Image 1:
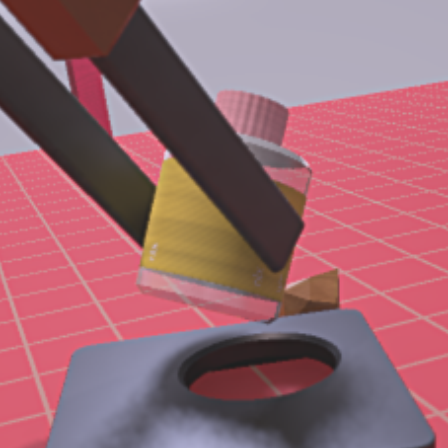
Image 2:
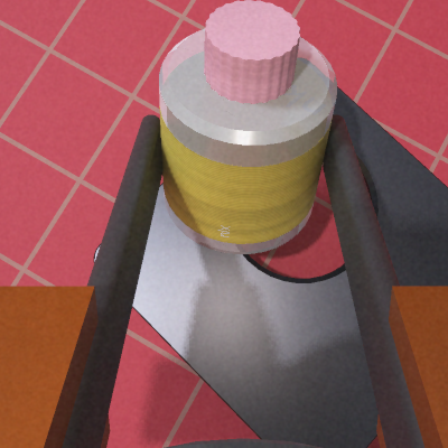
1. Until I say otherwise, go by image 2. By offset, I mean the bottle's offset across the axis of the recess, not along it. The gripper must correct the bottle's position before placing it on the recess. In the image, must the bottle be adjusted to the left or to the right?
To the right

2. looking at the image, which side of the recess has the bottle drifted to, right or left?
left

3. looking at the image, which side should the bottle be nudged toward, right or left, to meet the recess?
right

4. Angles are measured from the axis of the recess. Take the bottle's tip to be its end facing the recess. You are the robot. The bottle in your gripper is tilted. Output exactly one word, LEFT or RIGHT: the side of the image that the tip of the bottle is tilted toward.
LEFT

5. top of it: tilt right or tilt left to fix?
left

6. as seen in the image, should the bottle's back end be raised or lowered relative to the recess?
it should be lowered.

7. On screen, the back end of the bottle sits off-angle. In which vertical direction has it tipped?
Up

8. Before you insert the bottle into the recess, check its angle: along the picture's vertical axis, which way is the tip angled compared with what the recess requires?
Down

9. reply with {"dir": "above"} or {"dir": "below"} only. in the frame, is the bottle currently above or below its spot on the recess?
{"dir": "above"}
